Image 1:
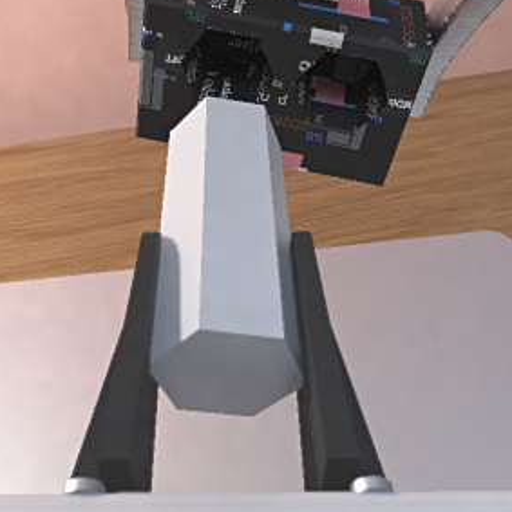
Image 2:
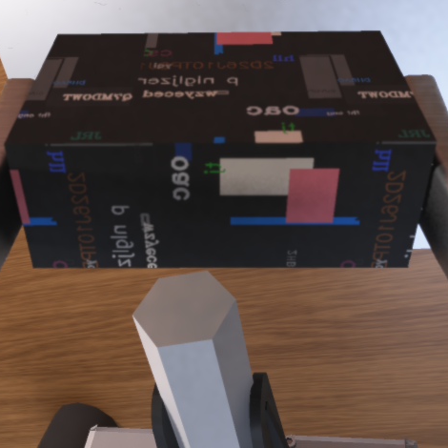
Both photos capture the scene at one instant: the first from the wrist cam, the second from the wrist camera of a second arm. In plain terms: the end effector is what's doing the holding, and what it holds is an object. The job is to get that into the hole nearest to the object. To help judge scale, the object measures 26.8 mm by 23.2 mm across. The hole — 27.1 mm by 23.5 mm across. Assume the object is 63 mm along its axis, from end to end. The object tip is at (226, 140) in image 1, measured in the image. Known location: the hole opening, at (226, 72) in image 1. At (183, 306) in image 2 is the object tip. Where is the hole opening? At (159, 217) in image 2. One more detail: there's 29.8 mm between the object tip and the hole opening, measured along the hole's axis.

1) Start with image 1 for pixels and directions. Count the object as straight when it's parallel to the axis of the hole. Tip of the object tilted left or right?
Left
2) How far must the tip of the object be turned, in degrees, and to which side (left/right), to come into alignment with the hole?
9 degrees, right
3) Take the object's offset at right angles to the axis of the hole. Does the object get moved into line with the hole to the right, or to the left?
left
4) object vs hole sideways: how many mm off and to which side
4.5 mm, right
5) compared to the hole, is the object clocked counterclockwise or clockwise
clockwise
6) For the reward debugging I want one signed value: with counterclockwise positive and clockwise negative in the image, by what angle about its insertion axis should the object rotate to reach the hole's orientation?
3°
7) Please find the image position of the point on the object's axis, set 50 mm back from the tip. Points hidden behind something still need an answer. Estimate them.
(227, 309)
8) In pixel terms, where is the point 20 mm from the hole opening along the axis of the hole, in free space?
(214, 112)
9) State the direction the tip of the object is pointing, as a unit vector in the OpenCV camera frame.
[0.00, -0.62, 0.79]
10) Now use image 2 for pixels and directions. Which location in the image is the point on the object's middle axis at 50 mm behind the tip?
(215, 421)
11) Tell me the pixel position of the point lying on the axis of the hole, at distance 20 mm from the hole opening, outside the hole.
(163, 279)
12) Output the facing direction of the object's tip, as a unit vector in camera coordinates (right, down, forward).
[-0.18, -0.81, -0.56]
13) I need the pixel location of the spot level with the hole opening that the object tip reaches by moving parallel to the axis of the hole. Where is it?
(178, 216)
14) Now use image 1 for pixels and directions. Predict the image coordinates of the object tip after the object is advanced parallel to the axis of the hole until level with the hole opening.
(242, 76)
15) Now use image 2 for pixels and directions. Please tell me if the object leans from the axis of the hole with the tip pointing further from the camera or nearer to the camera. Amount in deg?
Further, 1 deg
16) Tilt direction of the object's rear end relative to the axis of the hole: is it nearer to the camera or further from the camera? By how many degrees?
Nearer, 1 deg
